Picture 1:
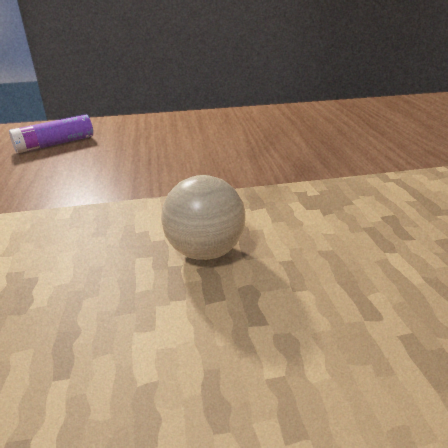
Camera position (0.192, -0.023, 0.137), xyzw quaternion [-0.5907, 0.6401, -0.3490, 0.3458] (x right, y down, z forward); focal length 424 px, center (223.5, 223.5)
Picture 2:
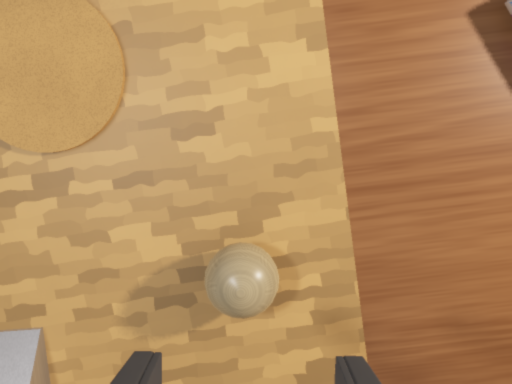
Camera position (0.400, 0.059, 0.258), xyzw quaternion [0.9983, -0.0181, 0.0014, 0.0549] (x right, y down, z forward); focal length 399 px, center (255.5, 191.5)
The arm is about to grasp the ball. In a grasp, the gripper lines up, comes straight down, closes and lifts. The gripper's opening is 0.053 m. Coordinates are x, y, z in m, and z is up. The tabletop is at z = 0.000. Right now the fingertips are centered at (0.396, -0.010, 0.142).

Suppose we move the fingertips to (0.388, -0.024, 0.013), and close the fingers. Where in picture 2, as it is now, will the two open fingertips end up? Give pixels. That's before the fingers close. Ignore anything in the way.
(198, 278) and (282, 280)

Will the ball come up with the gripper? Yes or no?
Yes

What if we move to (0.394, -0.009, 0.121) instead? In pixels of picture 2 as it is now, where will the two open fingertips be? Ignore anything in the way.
(171, 336) and (319, 340)

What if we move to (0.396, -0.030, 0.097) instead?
(189, 356) and (313, 358)

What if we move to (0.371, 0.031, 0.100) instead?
(119, 218) and (251, 221)

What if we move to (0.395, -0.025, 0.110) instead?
(183, 360) and (318, 363)

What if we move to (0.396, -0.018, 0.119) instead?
(177, 357) and (322, 360)
